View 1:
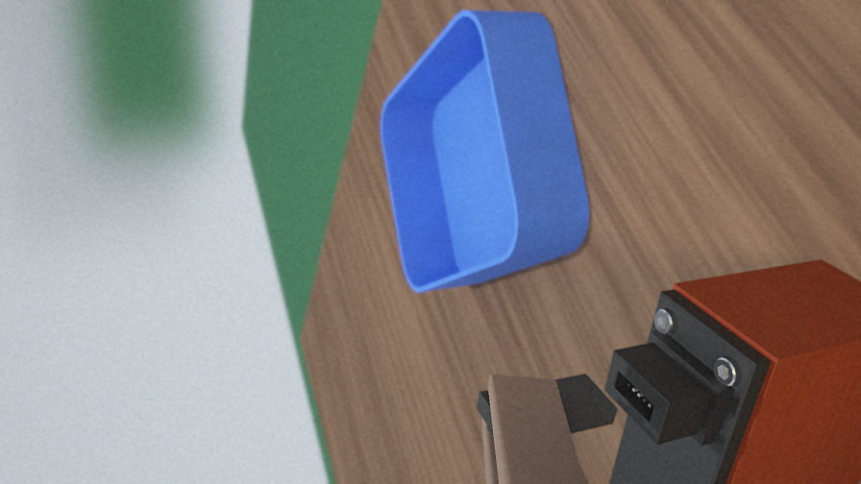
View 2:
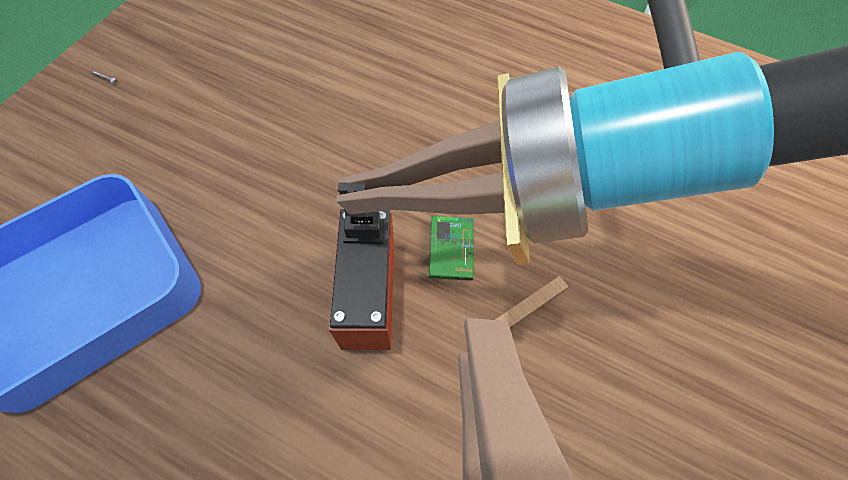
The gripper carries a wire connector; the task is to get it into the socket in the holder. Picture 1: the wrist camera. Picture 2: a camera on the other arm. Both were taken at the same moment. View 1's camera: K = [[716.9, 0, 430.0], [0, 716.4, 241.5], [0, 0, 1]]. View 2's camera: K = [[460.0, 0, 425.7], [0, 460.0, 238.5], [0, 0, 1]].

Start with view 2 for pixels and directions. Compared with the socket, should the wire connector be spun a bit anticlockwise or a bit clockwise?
anticlockwise
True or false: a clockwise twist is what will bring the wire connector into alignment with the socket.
False
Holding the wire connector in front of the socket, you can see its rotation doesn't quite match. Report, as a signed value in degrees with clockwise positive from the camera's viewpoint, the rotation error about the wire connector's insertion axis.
+2 degrees
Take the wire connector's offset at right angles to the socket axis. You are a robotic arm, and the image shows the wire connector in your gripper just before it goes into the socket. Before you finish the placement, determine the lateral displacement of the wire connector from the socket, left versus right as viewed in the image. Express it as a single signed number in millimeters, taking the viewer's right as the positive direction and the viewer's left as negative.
-2 mm
